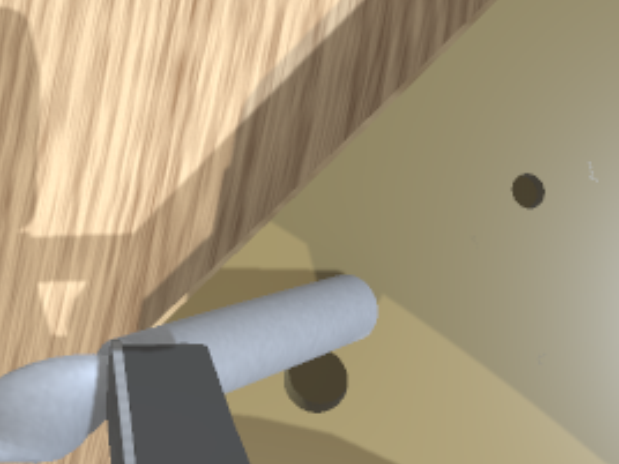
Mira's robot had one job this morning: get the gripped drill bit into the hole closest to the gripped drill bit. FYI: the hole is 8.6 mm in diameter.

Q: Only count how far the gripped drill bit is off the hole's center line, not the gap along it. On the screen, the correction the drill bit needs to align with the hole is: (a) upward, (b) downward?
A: (b) downward
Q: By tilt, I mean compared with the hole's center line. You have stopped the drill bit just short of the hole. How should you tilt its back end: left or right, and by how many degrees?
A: Right, 26.3°
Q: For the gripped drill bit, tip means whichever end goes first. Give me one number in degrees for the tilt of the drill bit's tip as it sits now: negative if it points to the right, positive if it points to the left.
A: -26.3°
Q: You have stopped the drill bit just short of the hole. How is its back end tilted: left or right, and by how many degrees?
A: Left, 26.3°
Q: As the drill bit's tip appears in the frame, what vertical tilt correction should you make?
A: Tip tilted down
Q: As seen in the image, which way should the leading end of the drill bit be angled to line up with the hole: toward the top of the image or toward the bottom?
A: bottom
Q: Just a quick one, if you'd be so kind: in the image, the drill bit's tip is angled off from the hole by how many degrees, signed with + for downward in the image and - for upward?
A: -7.3°
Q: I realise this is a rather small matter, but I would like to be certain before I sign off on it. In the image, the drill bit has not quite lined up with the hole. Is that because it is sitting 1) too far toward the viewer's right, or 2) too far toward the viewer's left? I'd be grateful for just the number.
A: 1
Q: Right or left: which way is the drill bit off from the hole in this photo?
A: It's off to the right.
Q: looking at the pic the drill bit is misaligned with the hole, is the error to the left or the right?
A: to the right
